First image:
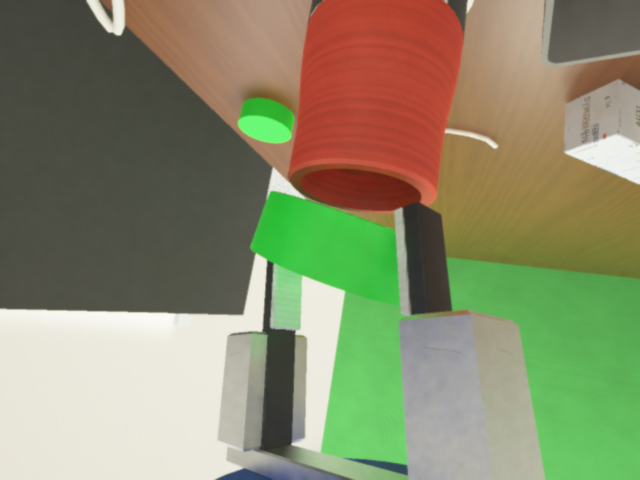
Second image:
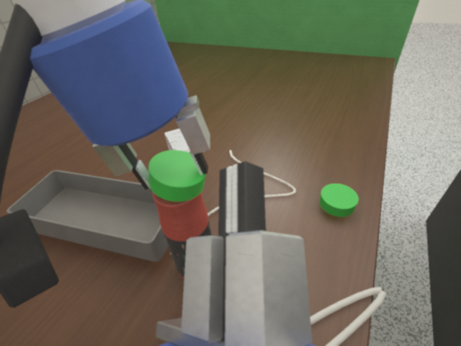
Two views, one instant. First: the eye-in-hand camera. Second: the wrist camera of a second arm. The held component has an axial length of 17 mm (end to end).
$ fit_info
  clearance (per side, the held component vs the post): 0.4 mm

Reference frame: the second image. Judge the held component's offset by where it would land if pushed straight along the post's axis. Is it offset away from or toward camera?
Toward
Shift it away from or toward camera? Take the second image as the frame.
Away
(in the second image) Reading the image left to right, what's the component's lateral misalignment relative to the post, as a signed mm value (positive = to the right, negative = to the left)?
+2 mm
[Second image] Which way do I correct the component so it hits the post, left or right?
left
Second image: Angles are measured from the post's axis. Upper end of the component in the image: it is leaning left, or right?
right
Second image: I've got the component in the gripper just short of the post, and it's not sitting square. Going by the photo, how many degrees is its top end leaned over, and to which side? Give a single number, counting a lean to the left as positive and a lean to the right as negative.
-15°
